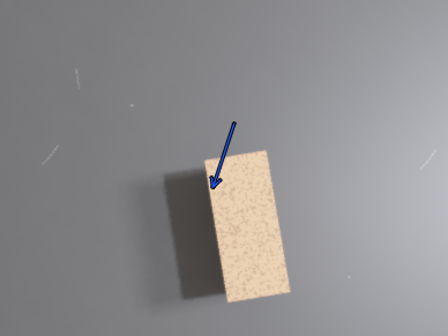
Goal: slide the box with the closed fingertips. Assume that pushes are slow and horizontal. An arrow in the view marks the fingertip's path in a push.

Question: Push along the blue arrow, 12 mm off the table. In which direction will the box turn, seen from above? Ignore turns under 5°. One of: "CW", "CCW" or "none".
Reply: CCW
